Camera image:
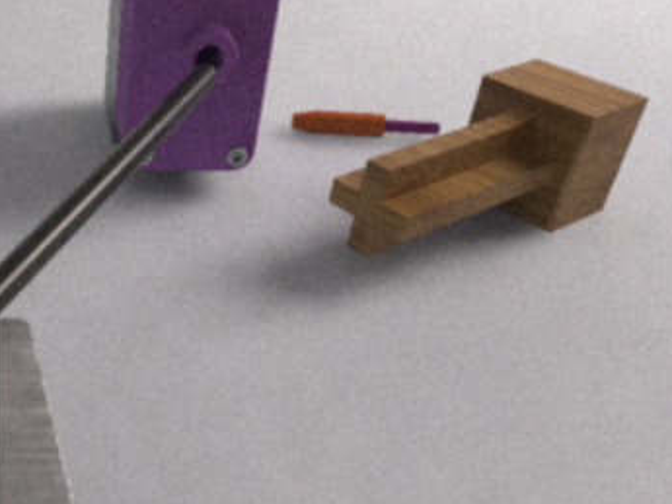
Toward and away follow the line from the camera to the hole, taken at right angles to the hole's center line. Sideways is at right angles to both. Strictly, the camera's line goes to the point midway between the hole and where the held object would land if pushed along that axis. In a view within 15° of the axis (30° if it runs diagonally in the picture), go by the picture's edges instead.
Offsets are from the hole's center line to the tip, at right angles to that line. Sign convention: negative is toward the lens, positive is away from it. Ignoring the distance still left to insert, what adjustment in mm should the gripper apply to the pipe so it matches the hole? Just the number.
3.1
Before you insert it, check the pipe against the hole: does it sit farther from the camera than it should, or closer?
Closer
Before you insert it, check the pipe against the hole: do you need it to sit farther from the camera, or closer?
Farther
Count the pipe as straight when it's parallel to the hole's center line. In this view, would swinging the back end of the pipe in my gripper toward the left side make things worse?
Yes
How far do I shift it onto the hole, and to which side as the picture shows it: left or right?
2.7 mm to the right
